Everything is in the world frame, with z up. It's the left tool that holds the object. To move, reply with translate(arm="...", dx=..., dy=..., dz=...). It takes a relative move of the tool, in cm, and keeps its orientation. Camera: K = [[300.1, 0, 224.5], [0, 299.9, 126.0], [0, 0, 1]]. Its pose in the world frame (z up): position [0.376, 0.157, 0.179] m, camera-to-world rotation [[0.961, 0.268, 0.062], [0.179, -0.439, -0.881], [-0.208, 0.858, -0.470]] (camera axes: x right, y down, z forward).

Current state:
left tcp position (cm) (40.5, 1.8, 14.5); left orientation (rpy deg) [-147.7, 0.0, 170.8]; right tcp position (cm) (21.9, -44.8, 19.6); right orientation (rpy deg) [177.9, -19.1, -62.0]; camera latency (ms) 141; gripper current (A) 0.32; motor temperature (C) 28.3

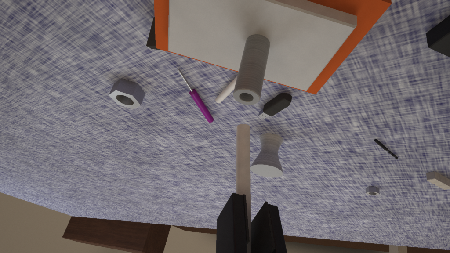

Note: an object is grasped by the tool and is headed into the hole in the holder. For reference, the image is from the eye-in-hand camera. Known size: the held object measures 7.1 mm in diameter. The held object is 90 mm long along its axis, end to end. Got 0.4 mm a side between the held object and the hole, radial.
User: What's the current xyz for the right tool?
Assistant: (21.9, -44.8, 19.6)

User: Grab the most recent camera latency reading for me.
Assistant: 141 ms

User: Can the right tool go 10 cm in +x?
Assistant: translate(arm="right", dx=10.0, dy=0.0, dz=0.0)
